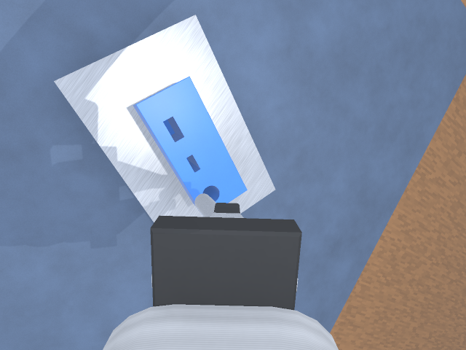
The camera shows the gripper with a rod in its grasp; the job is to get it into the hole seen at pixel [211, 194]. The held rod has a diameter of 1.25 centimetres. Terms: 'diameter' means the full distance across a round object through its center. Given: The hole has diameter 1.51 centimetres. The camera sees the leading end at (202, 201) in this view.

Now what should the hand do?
Move the rod 13.2 mm to the right and 2.1 mm toward the bottom of the picture. Then guide it straight in.
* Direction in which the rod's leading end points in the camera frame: [-0.37, -0.22, 0.90]
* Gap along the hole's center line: 19.7 mm
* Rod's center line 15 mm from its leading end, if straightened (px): (208, 207)
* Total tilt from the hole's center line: 0°
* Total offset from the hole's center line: 13.4 mm
